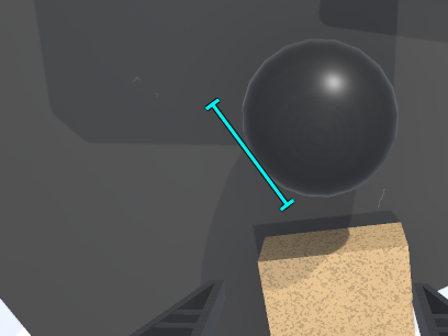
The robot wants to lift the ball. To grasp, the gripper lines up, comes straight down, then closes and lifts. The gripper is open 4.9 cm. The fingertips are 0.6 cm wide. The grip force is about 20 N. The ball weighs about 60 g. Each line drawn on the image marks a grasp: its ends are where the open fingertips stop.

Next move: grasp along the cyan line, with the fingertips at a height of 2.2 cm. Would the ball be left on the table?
Yes
